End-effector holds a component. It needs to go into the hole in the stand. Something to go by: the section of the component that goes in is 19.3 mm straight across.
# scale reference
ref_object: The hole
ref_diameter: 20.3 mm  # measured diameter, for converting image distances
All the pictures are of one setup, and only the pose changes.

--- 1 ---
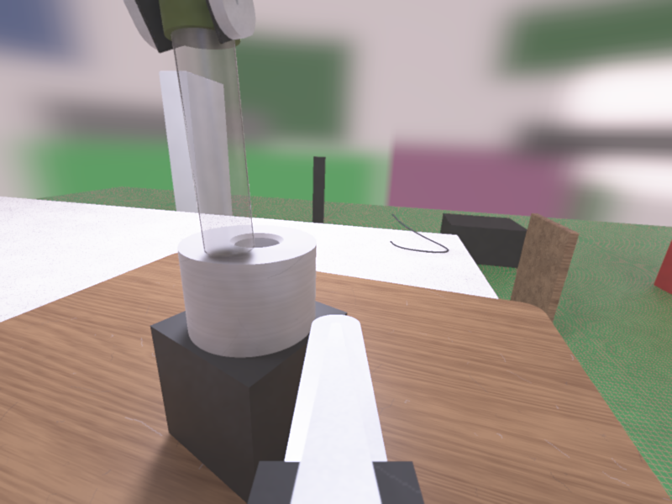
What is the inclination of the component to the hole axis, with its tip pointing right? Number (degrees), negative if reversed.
3

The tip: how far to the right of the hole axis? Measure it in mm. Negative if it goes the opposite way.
-11.3

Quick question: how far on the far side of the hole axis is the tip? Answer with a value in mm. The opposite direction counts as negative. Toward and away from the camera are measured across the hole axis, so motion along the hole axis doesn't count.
-17.6
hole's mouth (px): [257, 239]
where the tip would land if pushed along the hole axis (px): [230, 253]

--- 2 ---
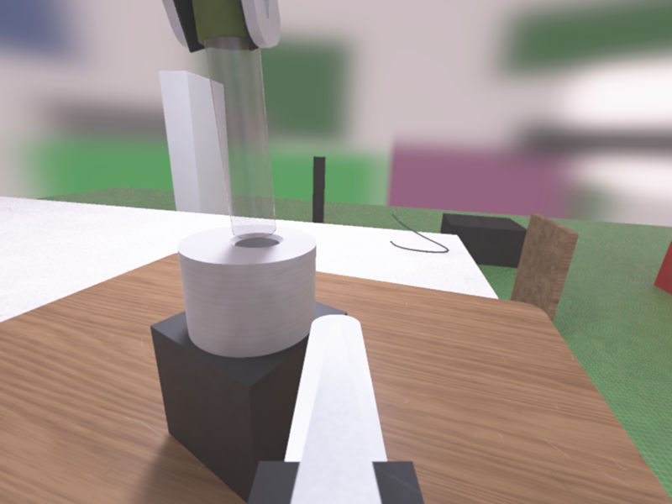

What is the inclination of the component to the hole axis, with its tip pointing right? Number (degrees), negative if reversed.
4

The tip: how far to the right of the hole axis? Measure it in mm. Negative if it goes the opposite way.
-0.9

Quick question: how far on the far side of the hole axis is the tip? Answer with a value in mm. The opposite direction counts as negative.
-1.6
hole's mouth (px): [257, 239]
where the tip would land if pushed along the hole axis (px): [255, 240]

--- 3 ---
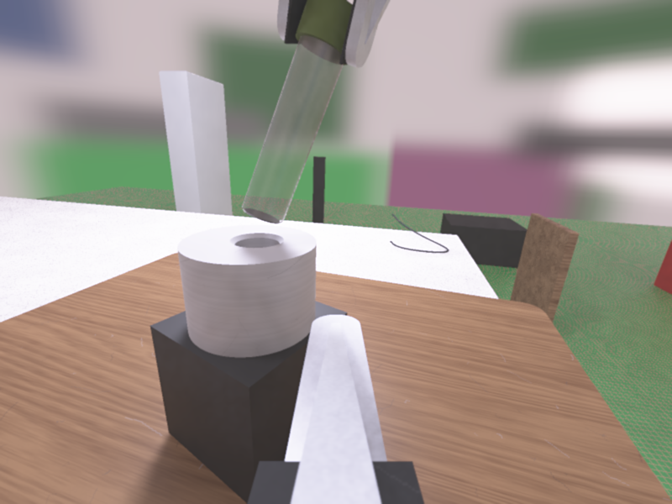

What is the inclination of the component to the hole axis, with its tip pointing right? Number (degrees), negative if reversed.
-21

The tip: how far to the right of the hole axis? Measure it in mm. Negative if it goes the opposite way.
2.6

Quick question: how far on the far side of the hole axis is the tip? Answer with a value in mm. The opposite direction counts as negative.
1.7
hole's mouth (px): [257, 239]
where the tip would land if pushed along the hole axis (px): [263, 238]

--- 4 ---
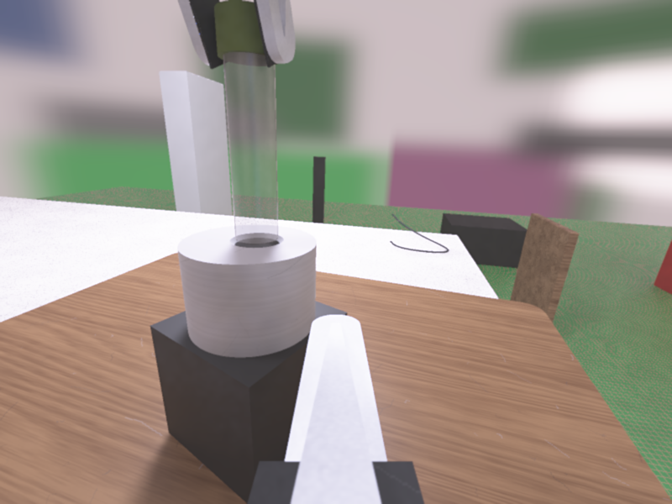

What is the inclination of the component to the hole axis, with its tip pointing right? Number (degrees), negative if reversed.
0

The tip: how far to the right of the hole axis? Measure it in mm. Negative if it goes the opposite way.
0.0

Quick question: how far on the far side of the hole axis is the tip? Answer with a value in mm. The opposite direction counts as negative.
0.0
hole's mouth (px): [257, 239]
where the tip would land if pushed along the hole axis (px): [257, 239]

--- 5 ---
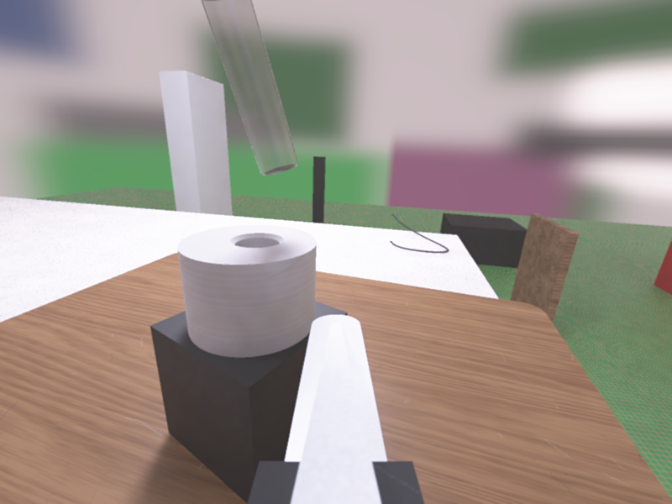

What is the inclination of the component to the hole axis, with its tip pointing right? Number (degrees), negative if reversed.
17

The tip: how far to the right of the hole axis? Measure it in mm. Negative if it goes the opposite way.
11.7

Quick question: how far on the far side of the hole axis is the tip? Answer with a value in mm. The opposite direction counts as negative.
20.1
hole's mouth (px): [257, 239]
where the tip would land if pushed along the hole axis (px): [281, 228]

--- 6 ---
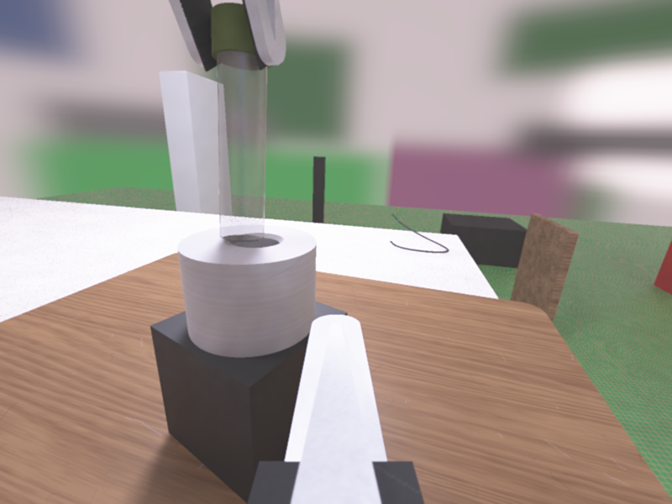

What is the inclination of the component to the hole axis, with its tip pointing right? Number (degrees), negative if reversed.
-3

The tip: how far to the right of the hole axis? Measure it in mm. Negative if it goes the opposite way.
-6.6

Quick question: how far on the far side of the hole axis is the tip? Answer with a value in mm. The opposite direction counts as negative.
-0.2
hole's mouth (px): [257, 239]
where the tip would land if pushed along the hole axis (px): [242, 240]

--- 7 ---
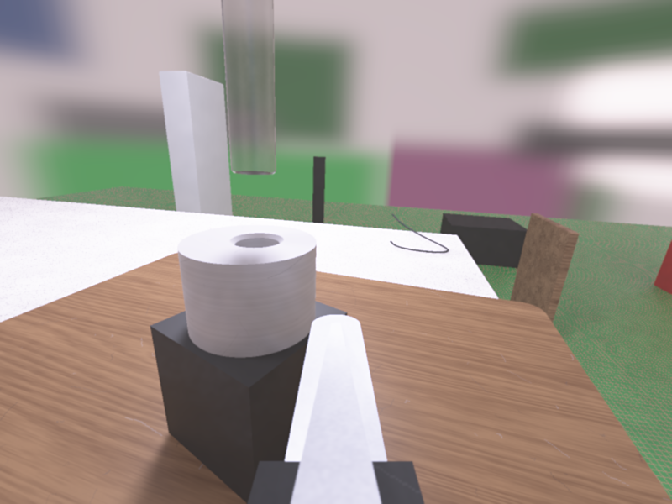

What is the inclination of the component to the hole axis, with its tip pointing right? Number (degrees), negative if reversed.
0

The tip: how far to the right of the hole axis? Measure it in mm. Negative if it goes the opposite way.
-0.2

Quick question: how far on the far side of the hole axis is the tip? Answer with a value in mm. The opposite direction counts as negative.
5.5
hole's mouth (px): [257, 239]
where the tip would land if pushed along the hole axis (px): [256, 236]

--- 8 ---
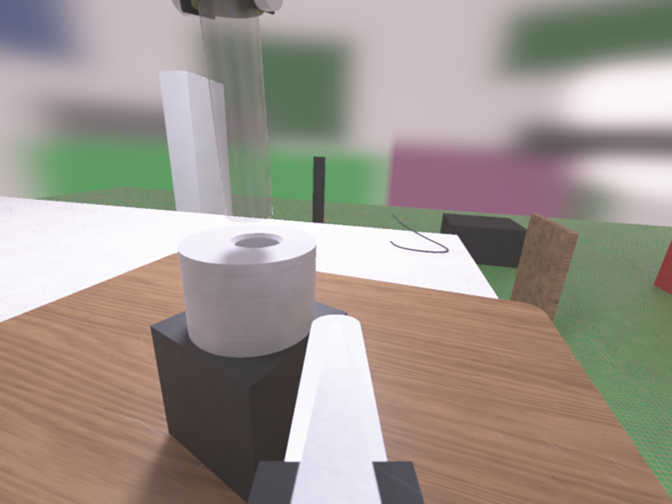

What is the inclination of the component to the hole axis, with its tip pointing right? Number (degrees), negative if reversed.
3

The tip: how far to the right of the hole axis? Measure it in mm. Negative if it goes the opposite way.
-2.6

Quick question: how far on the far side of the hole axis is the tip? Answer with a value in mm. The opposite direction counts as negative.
-6.7
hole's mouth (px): [257, 239]
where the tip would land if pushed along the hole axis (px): [251, 244]
